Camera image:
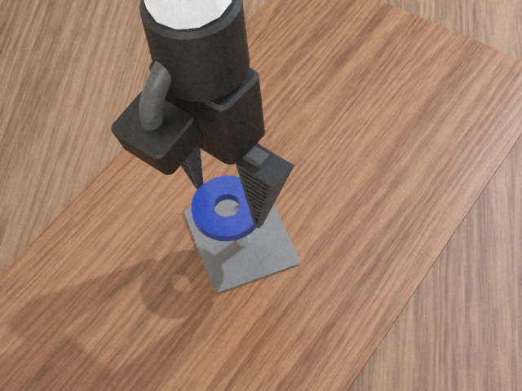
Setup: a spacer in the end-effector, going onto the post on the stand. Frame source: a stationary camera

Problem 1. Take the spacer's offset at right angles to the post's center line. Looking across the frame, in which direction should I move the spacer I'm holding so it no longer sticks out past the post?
To the right.

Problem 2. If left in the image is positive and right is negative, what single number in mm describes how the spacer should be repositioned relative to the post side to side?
-8 mm

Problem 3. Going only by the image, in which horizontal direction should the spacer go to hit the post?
Rightward
